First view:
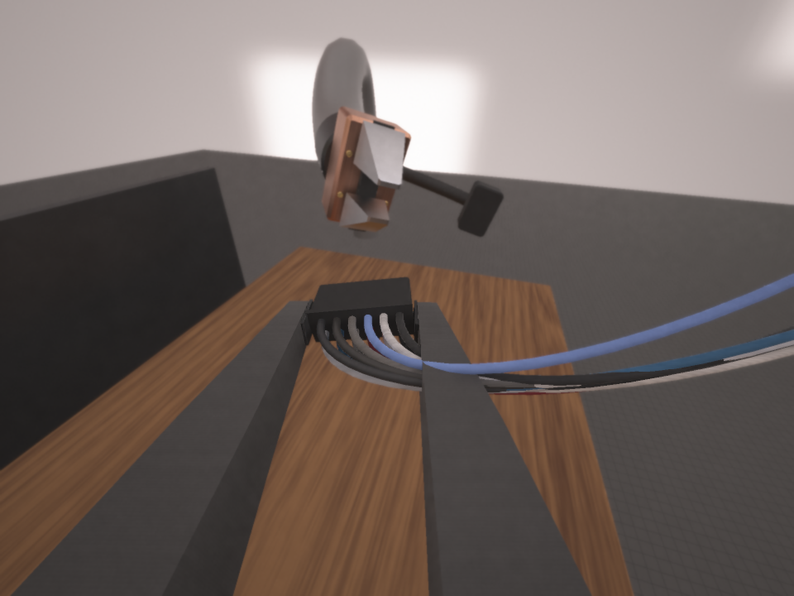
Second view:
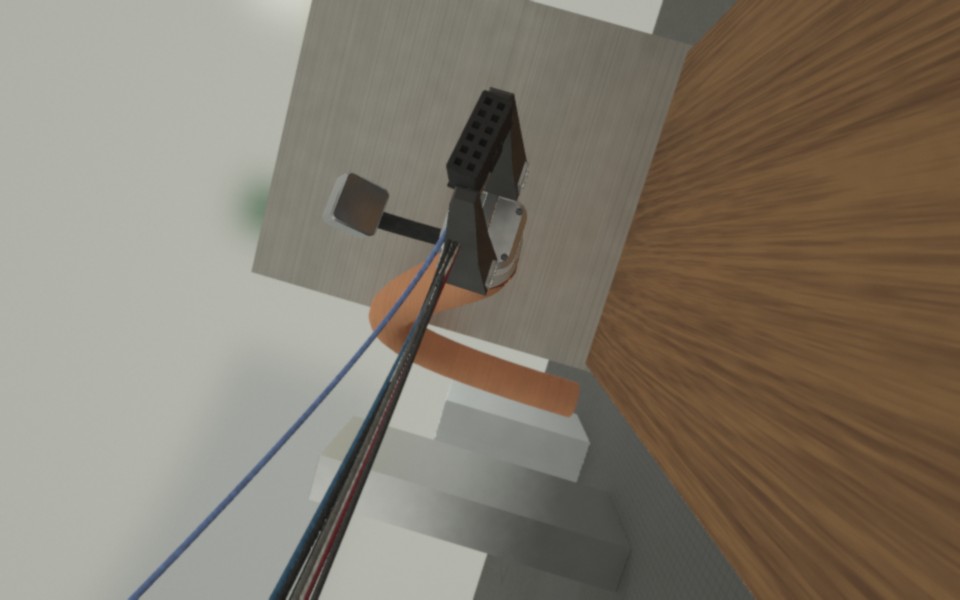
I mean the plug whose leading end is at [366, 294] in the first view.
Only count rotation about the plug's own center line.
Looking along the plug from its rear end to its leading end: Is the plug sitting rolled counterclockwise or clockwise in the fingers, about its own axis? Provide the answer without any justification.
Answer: Counterclockwise

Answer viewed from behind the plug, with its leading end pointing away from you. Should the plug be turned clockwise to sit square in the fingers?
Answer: Yes

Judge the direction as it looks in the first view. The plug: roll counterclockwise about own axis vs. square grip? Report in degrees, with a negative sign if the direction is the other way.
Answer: 7

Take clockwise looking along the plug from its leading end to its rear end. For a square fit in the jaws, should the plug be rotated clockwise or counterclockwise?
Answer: Counterclockwise
